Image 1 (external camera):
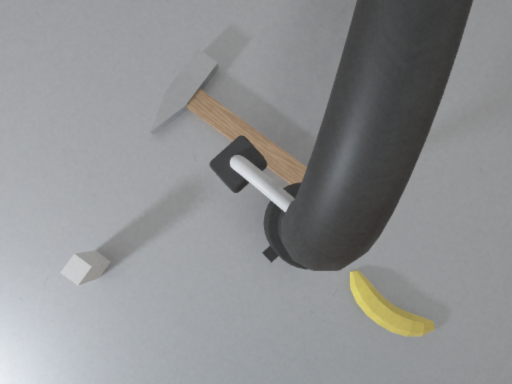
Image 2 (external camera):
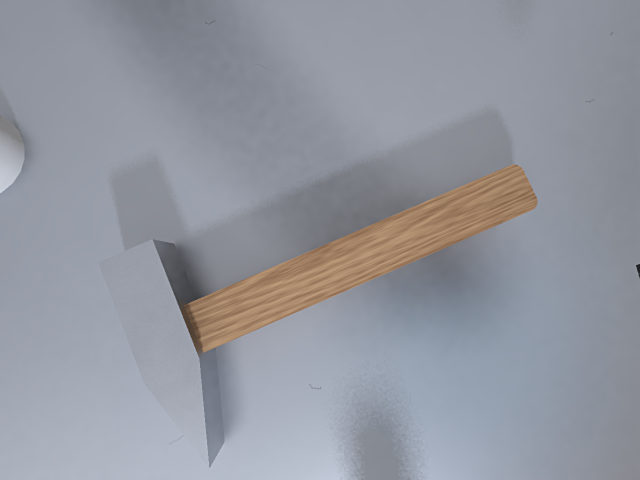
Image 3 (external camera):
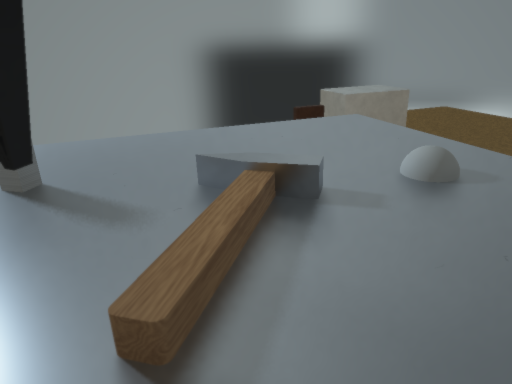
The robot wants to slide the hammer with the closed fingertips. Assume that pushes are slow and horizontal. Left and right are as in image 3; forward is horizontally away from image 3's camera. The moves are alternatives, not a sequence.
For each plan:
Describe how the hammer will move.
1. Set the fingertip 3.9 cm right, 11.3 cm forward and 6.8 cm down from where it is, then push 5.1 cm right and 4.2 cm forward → It slides, and turns counterclockwise by about 15° (seen from above).
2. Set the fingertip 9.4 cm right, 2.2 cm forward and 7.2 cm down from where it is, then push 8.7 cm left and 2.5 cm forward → It slides, and turns clockwise by about 25° (seen from above).
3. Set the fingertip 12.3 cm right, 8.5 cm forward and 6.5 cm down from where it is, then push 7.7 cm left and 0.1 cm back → It slides, and turns clockwise by about 25° (seen from above).
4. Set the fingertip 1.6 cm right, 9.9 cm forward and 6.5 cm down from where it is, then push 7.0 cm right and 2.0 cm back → It slides, and turns counterclockwise by about 20° (seen from above).
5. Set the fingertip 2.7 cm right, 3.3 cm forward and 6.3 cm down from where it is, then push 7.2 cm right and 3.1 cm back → It slides, and turns counterclockwise by about 25° (seen from above).
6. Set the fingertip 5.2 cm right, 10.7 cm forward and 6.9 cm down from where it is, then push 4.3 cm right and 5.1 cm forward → It slides, and turns counterclockwise by about 20° (seen from above).
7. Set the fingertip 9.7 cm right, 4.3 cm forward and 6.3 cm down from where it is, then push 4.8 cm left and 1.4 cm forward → It slides, and turns clockwise by about 15° (seen from above).
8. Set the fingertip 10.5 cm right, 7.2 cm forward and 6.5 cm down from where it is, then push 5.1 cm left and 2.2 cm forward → It slides, and turns clockwise by about 20° (seen from above).
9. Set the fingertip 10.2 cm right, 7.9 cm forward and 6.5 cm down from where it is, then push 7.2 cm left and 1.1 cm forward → It slides, and turns clockwise by about 30° (seen from above).
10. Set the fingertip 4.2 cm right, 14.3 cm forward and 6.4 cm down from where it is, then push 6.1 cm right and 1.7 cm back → It slides, and turns counterclockwise by about 35° (seen from above).
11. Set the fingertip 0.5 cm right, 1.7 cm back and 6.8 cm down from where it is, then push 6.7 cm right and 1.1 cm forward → It slides, and turns counterclockwise by about 15° (seen from above).
